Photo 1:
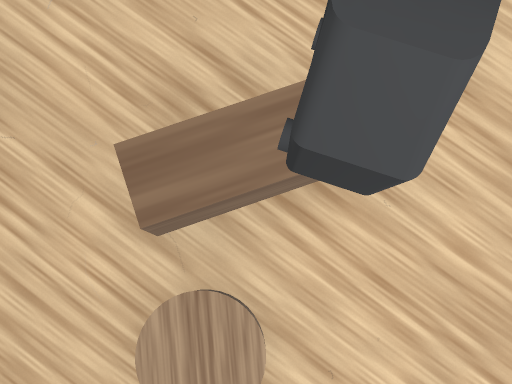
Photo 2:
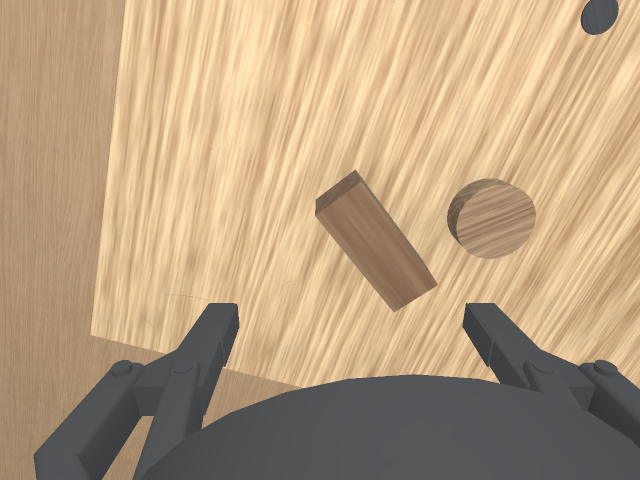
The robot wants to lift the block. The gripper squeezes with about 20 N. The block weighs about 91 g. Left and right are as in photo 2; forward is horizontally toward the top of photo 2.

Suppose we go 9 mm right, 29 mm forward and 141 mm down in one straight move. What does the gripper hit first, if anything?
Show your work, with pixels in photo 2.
Path of the gripper's tip: (351, 314) to (350, 160)
Height above the table: 171 mm to 30 mm
Nothing is in the way.
Answer: Nothing
